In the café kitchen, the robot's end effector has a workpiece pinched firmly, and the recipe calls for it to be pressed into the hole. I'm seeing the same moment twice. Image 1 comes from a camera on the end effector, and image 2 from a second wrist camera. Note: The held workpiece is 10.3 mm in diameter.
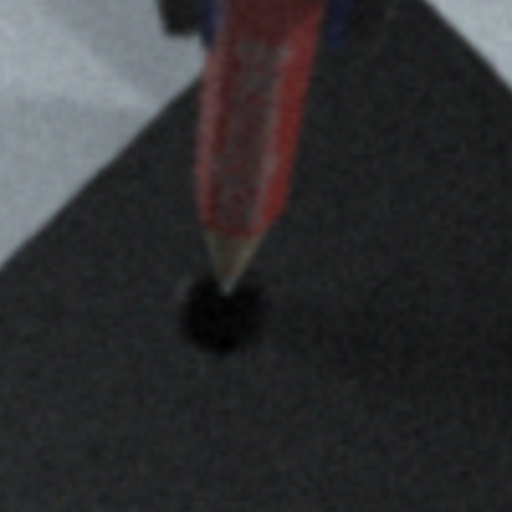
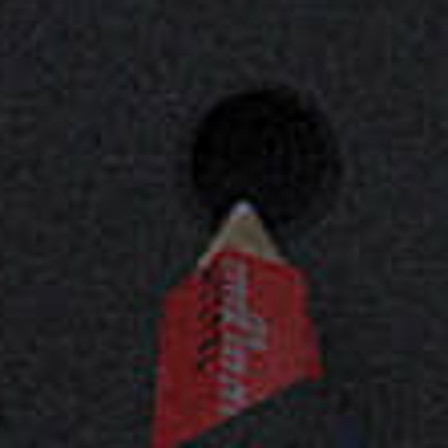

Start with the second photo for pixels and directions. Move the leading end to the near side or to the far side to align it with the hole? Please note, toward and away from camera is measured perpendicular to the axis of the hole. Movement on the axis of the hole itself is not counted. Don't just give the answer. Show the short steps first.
The second photo: leading end at (243, 209), hole at (258, 164)
The first photo: leading end at (225, 288), hole at (221, 309)
Let g be the gap along the axis, d the offset away from the second photo's camera, and s the offset to the right in the second photo
s ≈ -1.4 mm
In the second photo it looks 3.1 mm out along the axis: 0.27 g + 0.96 d + 0.01 s = 3.1
In the first photo it looks 2.4 mm out along the axis: 0.43 g - 0.29 d + 0.85 s = 2.4
Solving: g = 8.9 mm, d = 0.8 mm
Answer: near side
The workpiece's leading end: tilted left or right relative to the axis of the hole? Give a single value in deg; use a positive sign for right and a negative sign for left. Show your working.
Leading end at (243, 209)
30 mm back along its center line: (241, 371)
If it were straight, that would be at (252, 356)
The difference has a component of 12.0 px left
At about 16.39 px/mm, that's 12.0 / 16.39 = 0.7 mm
Its rear end leans asin(0.7 / 30) = 1° that way, so its leading end points right
Answer: 1
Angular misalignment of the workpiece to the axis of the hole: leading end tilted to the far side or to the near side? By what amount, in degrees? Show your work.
If it were straight, the workpiece would be seen about 17° from end-on
It's seen about 18° from end-on
Its rear end leans 18 - 17 = 1° to the far side, so its leading end points to the near side
Answer: 1° to the near side
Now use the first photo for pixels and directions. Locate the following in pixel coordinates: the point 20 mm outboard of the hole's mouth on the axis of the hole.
(229, 228)
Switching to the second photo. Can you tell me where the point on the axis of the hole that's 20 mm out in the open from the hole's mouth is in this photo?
(265, 246)
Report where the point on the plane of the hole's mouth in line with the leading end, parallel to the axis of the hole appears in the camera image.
(241, 175)
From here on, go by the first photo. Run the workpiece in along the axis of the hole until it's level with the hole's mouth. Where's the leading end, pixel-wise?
(222, 320)
